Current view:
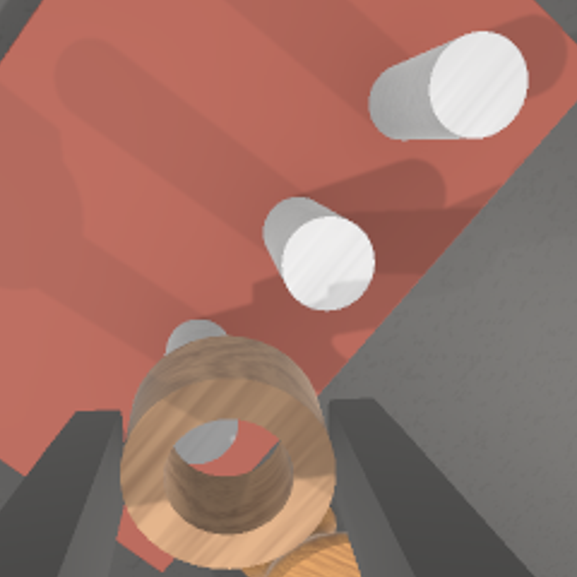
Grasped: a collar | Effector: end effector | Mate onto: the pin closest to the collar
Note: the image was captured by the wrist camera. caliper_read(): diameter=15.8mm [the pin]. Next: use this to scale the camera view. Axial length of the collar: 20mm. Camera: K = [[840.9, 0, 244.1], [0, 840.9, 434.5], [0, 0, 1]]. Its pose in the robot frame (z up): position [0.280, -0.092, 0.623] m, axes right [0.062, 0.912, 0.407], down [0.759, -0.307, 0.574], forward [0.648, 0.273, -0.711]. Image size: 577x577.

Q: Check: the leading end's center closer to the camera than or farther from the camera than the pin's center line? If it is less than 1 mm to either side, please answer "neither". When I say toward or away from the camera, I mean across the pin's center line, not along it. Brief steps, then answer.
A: Leading end at (225, 425), pin at (194, 423)
Gap along the axis ≈ 3.2 mm
Pushed straight on, it lands at (225, 420)
Its miss has a component of 3.4 px closer to the camera
Scale that way ≈ 5.29 px/mm
Offset = 3.4 / 5.29 = 0.6 mm
Answer: neither
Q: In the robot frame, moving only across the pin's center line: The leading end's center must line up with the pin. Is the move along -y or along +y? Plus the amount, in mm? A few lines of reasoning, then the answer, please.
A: Move right ≈ -5.6 mm, along [0.10, 0.92, 0.38]
Move farther from the camera ≈ 0.6 mm, along [0.93, -0.22, 0.30]
y: -5.6 × 0.92 + 0.6 × -0.22 = -5.3 mm
Answer: -y, 5.3 mm
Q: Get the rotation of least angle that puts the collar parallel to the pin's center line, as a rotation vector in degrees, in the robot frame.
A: [0, -6, -2]
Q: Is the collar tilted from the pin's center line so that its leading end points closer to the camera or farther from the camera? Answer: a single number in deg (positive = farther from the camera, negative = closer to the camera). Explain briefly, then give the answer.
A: If it were straight, the collar would be seen about 18° from end-on
It's seen about 25° from end-on
Its back end leans 25 - 18 = 7° farther from the camera, so its leading end points closer to the camera
Answer: -7
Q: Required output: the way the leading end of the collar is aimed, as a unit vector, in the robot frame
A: [0.26, 0.34, -0.90]
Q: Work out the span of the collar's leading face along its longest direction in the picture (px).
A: 189 px
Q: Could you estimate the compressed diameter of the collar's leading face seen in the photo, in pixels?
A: 171 px
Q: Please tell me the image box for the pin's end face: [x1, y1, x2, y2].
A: [150, 380, 238, 464]
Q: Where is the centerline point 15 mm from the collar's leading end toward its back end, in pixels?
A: (227, 464)
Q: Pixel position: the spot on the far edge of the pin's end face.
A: (194, 464)
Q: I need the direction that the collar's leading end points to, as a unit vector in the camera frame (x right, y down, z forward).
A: [-0.04, -0.43, 0.90]
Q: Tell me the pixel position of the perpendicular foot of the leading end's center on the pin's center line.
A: (194, 428)
